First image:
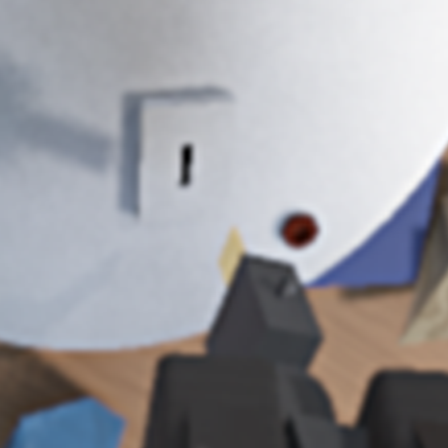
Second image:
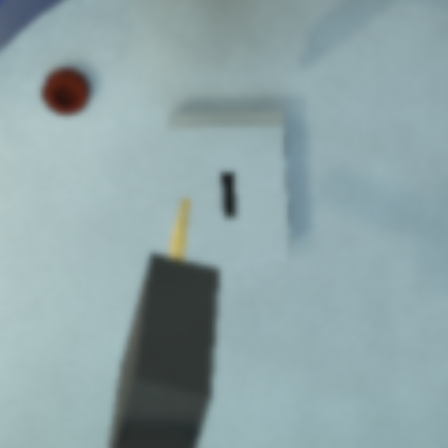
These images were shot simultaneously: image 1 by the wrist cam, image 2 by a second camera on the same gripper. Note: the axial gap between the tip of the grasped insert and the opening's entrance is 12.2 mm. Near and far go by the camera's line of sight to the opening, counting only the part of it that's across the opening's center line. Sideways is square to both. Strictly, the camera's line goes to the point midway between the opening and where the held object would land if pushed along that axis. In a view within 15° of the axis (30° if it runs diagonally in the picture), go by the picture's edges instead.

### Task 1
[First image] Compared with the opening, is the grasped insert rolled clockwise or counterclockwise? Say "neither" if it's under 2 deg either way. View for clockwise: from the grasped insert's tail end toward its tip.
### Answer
Clockwise
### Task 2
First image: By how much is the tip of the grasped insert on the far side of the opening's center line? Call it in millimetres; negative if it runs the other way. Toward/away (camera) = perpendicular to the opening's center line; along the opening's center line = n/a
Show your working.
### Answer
The first image: tip at (227, 243), opening at (186, 165)
The second image: tip at (180, 218), opening at (229, 195)
Let g be the gap along the axis, d the offset away from the first image's camera, and s the offset to the right in the first image
s ≈ 1.8 mm
In the first image it looks 10.8 mm out along the axis: 0.41 g + 0.91 d - 0.01 s = 10.8
In the second image it looks 2.4 mm out along the axis: 0.54 g - 0.76 d + 0.37 s = 2.4
Solving: g = 12.2 mm, d = 6.4 mm
Answer: 6.4
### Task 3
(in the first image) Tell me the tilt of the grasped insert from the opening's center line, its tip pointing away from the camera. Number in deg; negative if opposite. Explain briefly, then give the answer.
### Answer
Tip at (227, 243)
30 mm back along its center line: (269, 371)
If it were straight, that would be at (269, 371)
The difference has a component of 0.0 px closer to the camera
At about 7.78 px/mm, that's 0.0 / 7.78 = 0.0 mm
Its tail end leans asin(0.0 / 30) = 0° that way
Answer: 0
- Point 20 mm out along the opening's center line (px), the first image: (207, 234)
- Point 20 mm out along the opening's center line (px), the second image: (221, 315)
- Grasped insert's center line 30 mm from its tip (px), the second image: (156, 433)
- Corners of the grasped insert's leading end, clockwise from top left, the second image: (182, 195), (190, 197), (178, 240), (171, 238)
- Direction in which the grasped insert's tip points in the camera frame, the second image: [0.09, -0.35, 0.93]
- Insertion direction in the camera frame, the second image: [0.09, -0.35, 0.93]
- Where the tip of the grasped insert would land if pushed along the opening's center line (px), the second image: (188, 151)
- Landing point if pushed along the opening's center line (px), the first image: (213, 202)
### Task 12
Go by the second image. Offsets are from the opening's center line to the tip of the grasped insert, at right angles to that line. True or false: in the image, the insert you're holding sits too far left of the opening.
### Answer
True
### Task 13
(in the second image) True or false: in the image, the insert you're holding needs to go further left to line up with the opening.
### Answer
False
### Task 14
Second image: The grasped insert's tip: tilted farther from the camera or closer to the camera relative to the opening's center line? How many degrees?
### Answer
0 deg
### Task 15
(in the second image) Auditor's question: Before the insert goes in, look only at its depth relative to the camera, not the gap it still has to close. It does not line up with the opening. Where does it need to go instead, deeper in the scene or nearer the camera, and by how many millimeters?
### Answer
Deeper in the scene, 4.7 mm
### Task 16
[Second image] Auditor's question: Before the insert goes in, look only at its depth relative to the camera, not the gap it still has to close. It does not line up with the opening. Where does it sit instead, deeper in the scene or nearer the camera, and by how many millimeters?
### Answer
Nearer the camera, 4.7 mm
